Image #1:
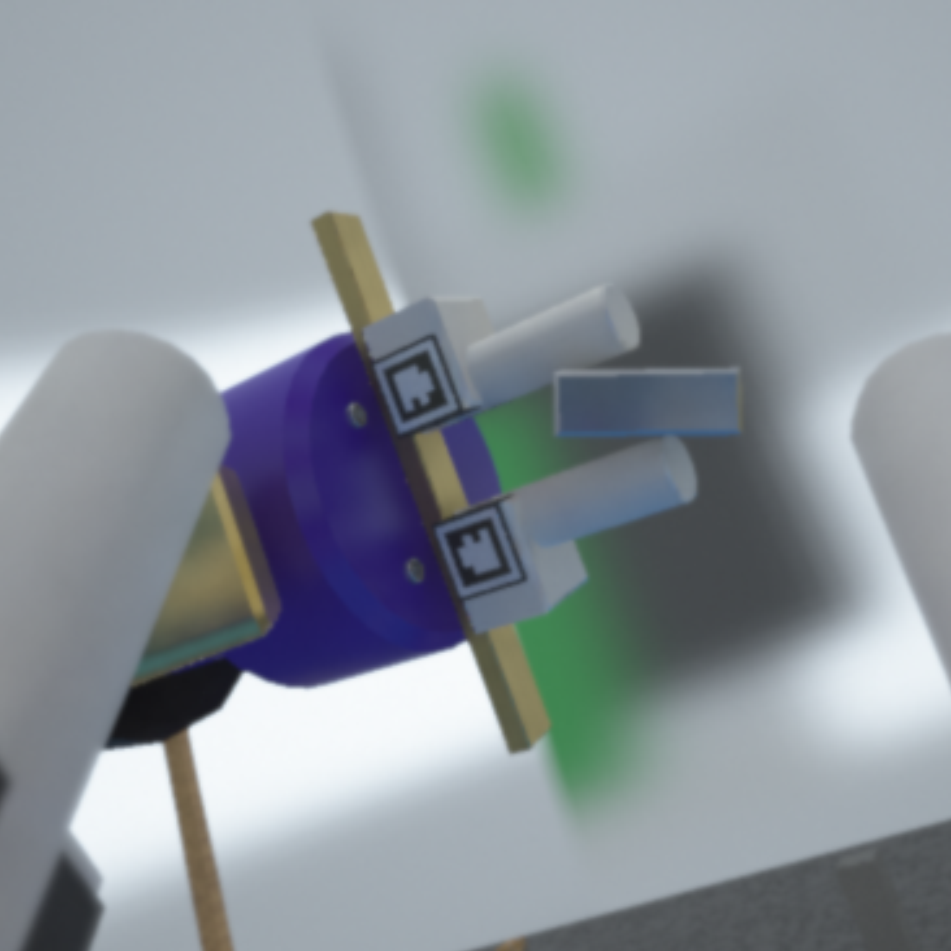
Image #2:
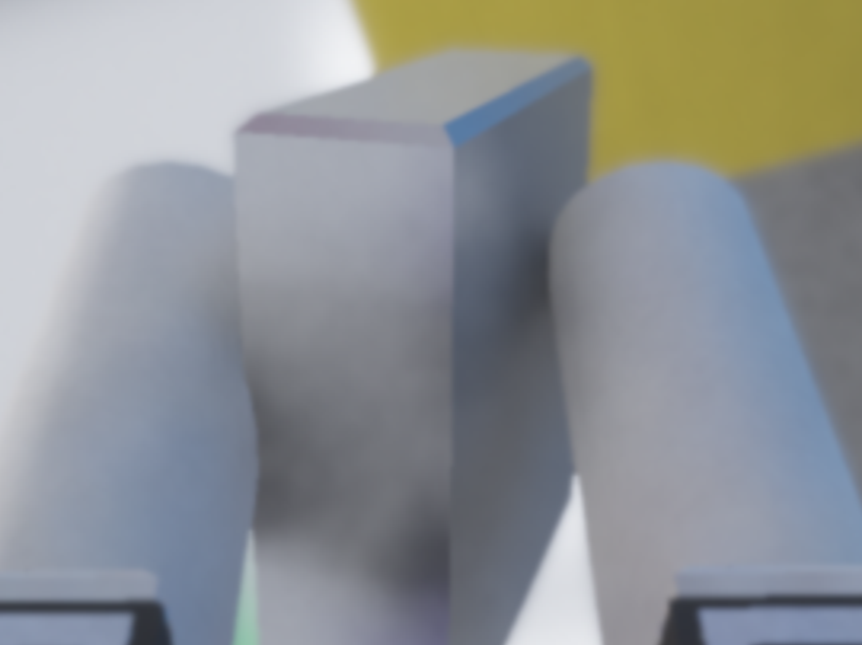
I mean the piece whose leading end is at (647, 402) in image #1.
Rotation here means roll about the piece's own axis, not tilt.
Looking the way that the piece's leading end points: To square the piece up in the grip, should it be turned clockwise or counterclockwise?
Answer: Clockwise
